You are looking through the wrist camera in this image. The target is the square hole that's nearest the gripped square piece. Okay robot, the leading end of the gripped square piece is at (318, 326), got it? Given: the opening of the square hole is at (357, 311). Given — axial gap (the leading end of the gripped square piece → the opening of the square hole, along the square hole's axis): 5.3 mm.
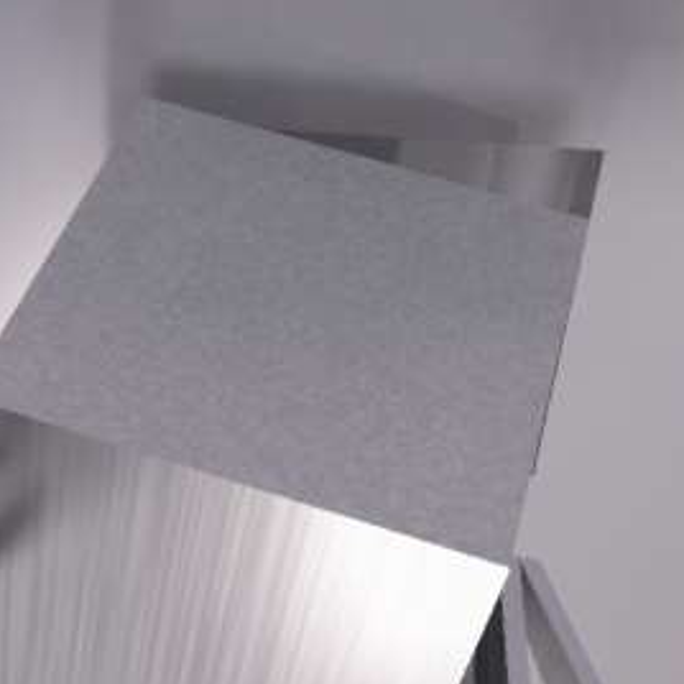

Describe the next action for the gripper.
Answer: Swing the gripped square piece's back end 10° to the right, pivoting on its leading end. Turn it 7° anticlockwise, as seen from its back end. Shift the gripped square piece 0.35 cm to the right and 0.21 cm away from the viewer. Then push it straight in.
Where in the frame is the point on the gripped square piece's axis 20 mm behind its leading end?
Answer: (261, 471)
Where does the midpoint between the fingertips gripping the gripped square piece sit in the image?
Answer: (225, 535)
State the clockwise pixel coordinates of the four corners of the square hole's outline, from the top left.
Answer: (154, 122), (605, 150), (533, 475), (158, 441)
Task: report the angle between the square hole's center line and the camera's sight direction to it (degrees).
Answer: 38
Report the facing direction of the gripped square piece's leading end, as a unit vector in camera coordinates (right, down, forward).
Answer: [0.33, -0.68, 0.65]
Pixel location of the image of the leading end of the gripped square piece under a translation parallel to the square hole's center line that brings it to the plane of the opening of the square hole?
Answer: (322, 291)
